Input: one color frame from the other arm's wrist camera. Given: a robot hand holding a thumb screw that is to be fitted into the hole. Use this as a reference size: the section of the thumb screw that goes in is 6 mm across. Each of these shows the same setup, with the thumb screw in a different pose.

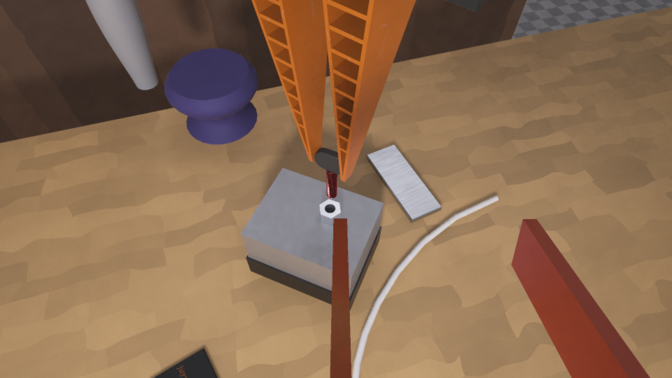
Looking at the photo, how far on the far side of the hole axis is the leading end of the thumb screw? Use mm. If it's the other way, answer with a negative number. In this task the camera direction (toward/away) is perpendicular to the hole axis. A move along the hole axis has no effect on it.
-0.9
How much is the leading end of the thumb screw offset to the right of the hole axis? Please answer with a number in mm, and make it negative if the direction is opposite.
1.1
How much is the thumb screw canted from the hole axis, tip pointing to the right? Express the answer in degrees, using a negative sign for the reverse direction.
0
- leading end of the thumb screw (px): (331, 194)

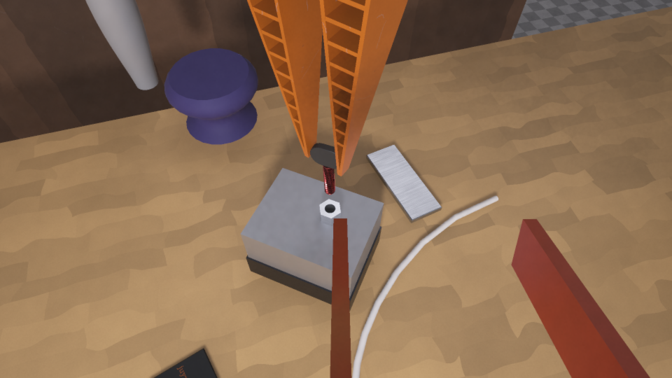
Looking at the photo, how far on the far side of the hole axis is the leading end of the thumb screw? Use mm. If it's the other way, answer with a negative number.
-0.2
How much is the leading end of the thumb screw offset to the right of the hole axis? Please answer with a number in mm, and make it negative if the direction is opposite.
0.0
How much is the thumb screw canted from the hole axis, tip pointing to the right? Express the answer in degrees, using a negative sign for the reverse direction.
2
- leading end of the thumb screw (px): (329, 190)

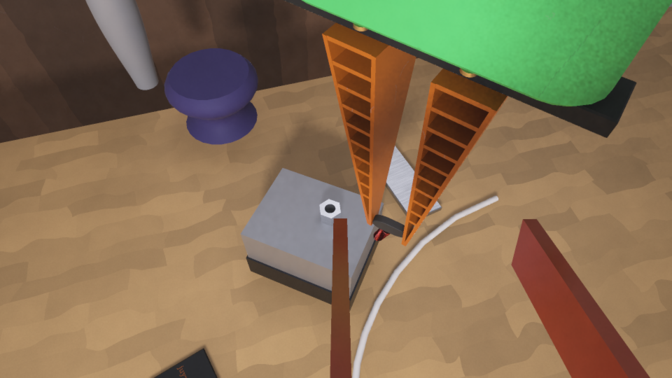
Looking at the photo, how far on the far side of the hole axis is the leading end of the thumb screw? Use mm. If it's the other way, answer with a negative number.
-16.6
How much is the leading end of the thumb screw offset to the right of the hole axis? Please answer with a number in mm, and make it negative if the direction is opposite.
29.0
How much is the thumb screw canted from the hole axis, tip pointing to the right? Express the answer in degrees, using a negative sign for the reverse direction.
-8
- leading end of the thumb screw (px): (378, 236)
